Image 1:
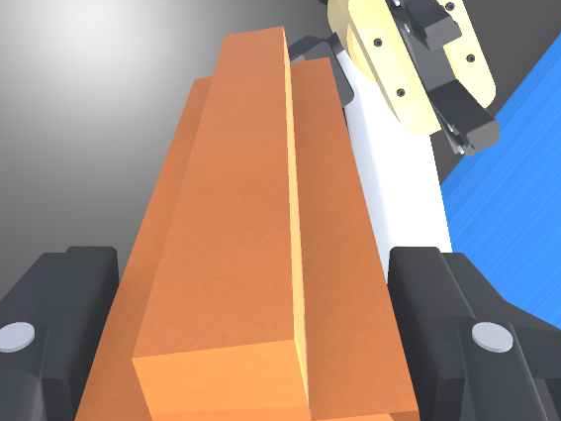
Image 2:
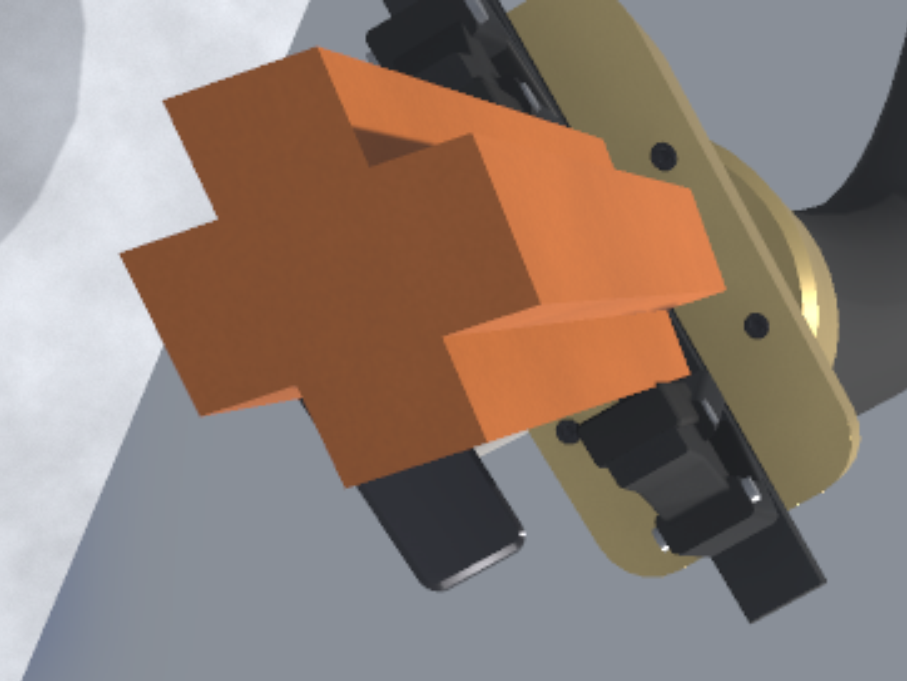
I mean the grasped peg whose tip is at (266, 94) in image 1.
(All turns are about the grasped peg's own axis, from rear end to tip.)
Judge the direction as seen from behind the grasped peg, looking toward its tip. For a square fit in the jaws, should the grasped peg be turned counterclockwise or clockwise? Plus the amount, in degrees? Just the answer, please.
10.7° clockwise
